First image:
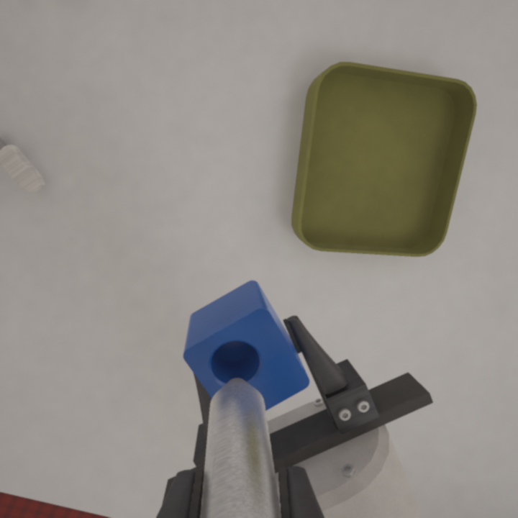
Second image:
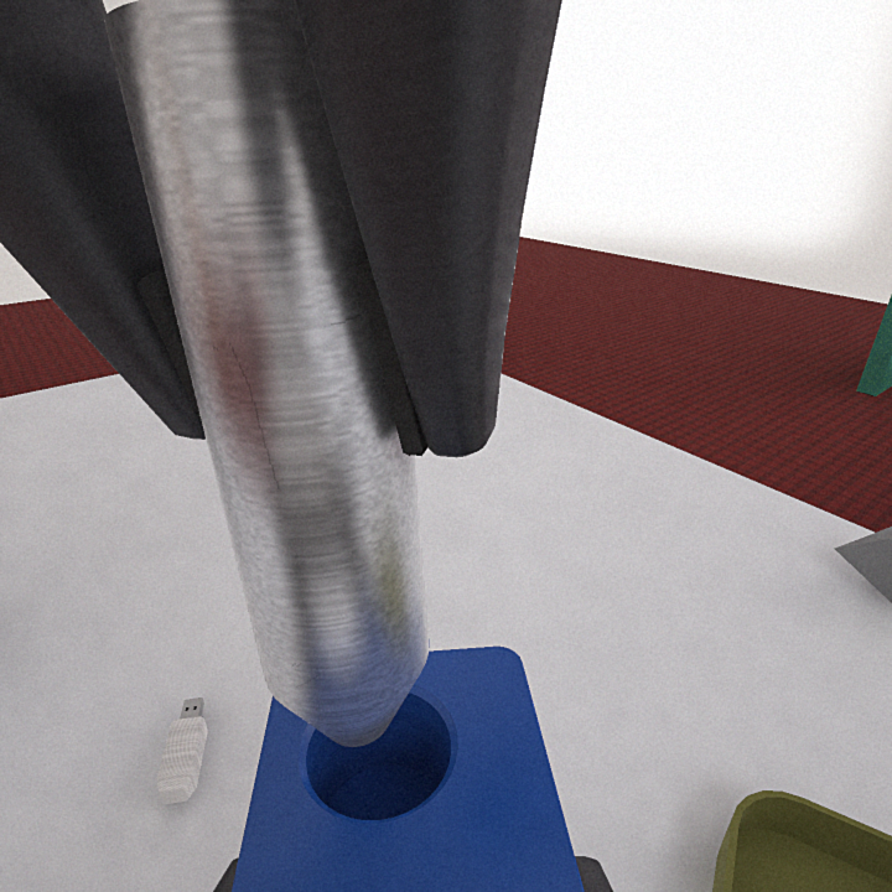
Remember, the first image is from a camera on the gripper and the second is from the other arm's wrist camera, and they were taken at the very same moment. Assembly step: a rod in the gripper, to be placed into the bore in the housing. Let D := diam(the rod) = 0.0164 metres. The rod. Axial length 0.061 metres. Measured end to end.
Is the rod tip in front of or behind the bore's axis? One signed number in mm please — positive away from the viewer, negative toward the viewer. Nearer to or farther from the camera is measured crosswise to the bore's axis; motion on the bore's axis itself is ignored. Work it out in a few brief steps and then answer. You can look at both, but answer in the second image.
The second image: tip at x=358, y=718, bore at x=379, y=742
The first image: tip at x=236, y=387, bore at x=235, y=364
Let g be the gap along the axis, d the offset away from the second image's camera, and s the offset to the right in the second image
s ≈ -2.0 mm
In the second image it looks 2.7 mm out along the axis: 0.61 g + 0.8 d + 0.02 s = 2.7
In the first image it looks 7.1 mm out along the axis: 0.52 g - 0.73 d - 0.43 s = 7.1
Solving: g = 8.1 mm, d = -2.8 mm
Final answer: -2.8

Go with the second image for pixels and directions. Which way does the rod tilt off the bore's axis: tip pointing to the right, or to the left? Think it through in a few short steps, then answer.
Tip at x=358, y=718
50 mm back along its center line: x=281, y=221
If it were straight, that would be at x=307, y=222
The difference has a component of 26.4 px to the left
At about 14.62 px/mm, that's 26.4 / 14.62 = 1.8 mm
Its tail end leans asin(1.8 / 50) = 2° that way, so its tip points to the right
Final answer: right

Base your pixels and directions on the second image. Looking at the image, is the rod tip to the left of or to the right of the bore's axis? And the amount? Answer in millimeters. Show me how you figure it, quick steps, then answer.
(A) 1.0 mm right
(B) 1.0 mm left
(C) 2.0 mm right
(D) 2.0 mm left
Tip at x=358, y=718, bore at x=379, y=742
Gap along the axis ≈ 8.1 mm
Pushed straight in, it lands at x=363, y=767
Its miss has a component of 17.8 px to the left
Scale that way ≈ 8.79 px/mm
Offset = 17.8 / 8.79 = 2.0 mm
Final answer: D

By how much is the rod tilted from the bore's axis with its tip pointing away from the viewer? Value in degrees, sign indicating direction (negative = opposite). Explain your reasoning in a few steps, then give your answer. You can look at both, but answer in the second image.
If it were straight, the rod would be seen about 40° from end-on
It's seen about 41° from end-on
Its tail end leans 41 - 40 = 1° away from the viewer, so its tip points toward the viewer
Final answer: -1
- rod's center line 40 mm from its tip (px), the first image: x=240, y=502
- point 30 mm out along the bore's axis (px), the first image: x=241, y=426
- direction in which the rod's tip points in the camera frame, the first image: [-0.08, -0.25, 0.97]
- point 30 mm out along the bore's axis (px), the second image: x=361, y=532
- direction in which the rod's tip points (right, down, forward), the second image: [0.04, 0.90, 0.43]
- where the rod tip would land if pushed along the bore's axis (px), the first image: x=235, y=373
